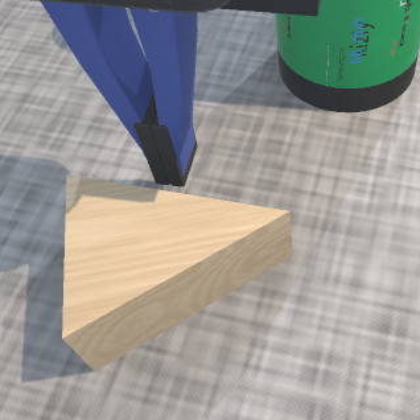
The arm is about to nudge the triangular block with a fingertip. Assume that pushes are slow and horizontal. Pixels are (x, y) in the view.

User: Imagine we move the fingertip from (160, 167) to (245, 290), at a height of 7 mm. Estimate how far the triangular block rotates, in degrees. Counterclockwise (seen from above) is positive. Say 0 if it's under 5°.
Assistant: -35
